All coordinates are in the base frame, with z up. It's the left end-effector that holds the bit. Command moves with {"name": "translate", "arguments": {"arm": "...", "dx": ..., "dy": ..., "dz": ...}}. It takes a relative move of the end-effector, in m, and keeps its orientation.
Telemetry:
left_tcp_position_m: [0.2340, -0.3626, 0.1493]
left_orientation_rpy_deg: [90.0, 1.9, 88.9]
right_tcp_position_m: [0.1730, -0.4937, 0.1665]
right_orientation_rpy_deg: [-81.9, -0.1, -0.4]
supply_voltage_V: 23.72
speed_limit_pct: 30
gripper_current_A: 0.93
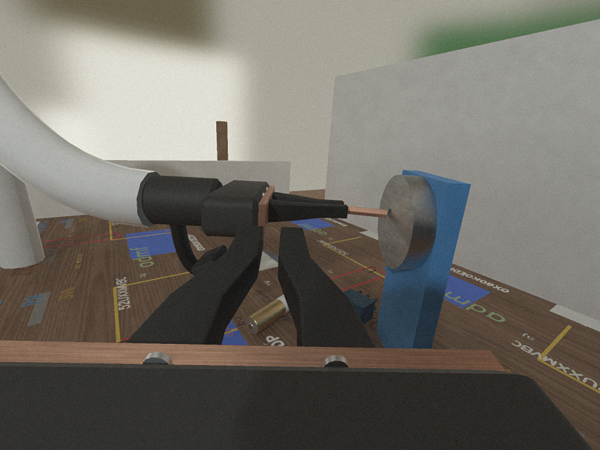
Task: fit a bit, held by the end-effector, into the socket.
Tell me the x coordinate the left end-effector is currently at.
0.2340
